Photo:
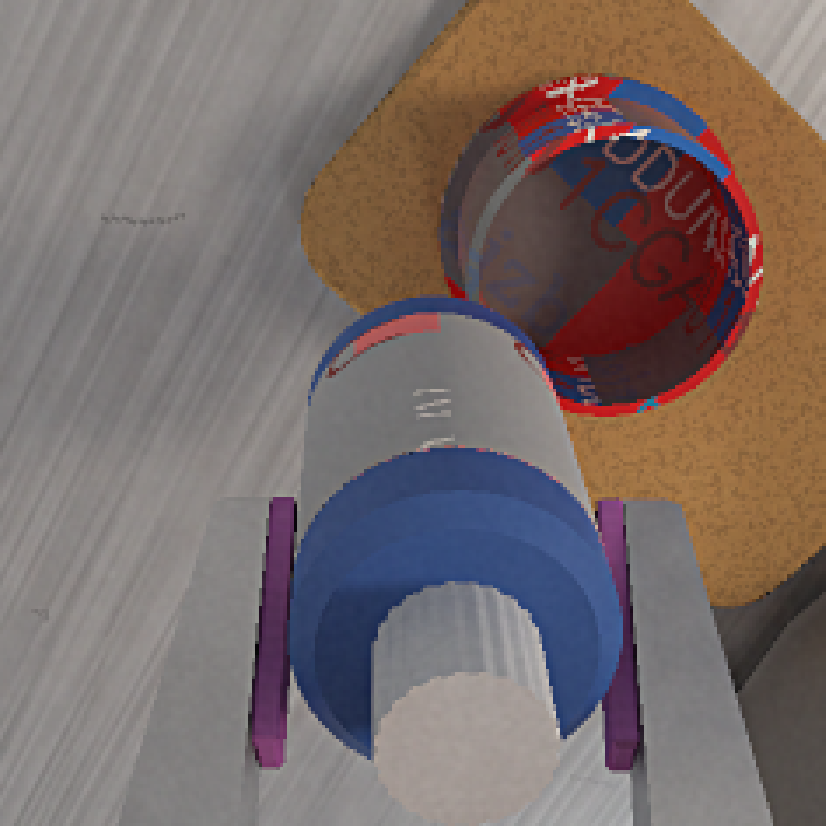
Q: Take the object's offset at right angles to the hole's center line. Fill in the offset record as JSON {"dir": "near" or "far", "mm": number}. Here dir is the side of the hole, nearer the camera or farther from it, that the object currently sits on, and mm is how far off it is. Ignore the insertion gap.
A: {"dir": "far", "mm": 6.4}

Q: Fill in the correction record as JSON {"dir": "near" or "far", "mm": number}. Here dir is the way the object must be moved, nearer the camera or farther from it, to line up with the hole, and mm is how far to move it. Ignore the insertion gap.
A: {"dir": "near", "mm": 6.4}

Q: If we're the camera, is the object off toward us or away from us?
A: away from us

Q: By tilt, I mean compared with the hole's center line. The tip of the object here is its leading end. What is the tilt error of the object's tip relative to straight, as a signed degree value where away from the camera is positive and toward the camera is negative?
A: -2.8°

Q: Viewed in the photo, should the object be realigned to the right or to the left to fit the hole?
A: Right
